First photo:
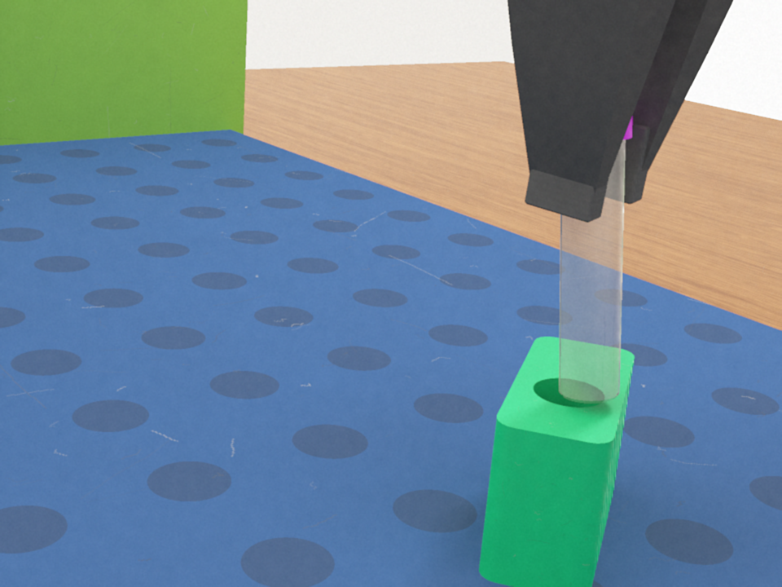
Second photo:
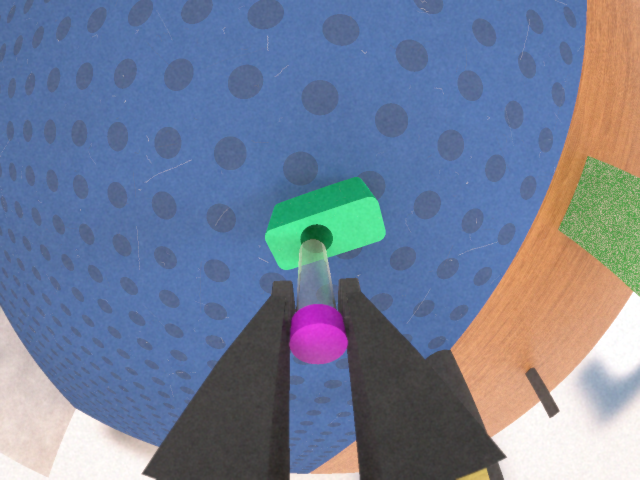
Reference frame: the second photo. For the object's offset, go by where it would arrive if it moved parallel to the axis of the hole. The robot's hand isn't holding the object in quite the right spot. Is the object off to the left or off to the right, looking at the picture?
It's off to the left.
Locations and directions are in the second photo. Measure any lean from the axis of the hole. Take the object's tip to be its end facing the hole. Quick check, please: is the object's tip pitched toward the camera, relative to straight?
No
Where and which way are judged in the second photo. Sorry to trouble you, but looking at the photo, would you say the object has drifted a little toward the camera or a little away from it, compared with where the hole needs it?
away
